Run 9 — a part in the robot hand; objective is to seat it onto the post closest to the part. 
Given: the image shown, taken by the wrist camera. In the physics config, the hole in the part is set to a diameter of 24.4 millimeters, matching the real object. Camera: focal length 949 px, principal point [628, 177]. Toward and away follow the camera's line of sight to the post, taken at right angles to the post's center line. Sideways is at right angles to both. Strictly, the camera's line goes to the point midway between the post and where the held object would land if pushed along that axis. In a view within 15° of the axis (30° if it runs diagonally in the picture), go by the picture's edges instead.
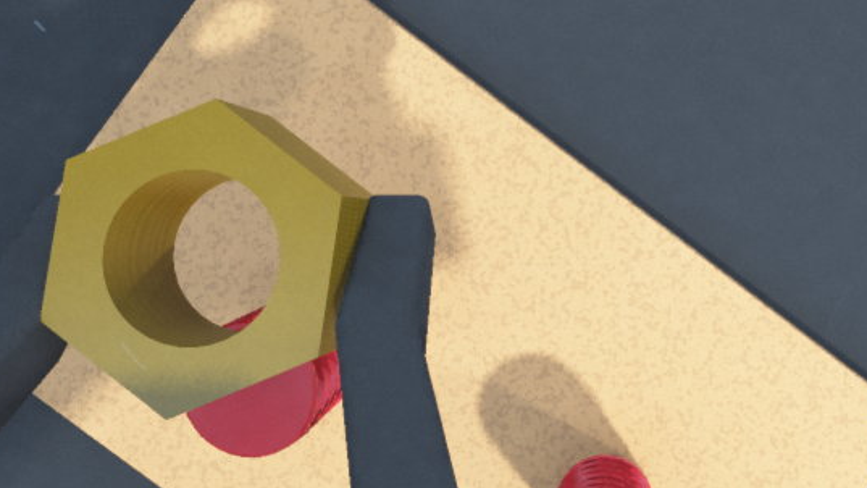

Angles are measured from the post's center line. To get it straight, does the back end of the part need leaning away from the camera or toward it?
Away from the camera
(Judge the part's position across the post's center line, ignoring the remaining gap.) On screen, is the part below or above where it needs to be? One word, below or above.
above
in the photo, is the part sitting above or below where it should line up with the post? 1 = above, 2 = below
1
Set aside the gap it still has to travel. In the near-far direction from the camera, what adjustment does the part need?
Move it farther from the camera.
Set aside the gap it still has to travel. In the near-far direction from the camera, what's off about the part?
It's too near the camera.
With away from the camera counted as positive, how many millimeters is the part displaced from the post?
-15 mm
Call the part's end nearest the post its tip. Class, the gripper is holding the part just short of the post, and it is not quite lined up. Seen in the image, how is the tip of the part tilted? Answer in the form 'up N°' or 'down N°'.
down 6°
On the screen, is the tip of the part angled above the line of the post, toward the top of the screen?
No
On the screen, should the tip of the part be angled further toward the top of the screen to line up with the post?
Yes
